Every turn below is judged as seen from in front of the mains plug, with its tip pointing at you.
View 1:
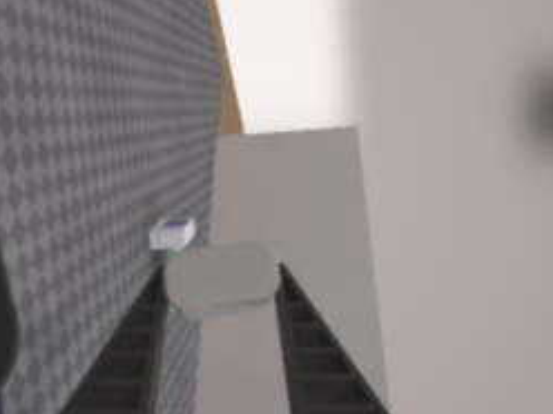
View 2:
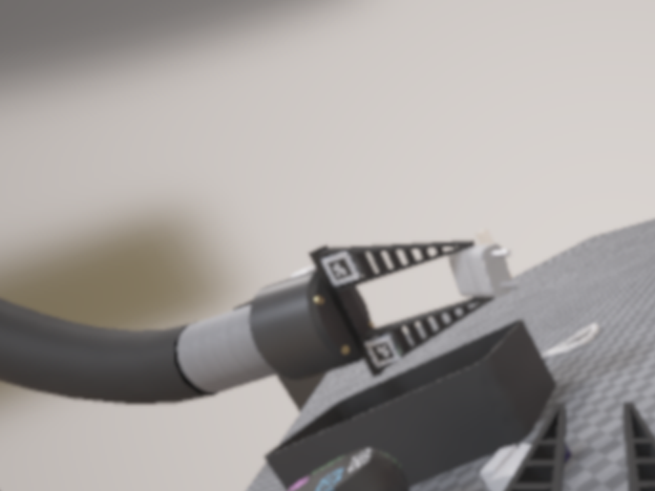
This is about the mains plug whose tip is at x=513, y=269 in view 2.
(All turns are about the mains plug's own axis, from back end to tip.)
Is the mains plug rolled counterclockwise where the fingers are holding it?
No
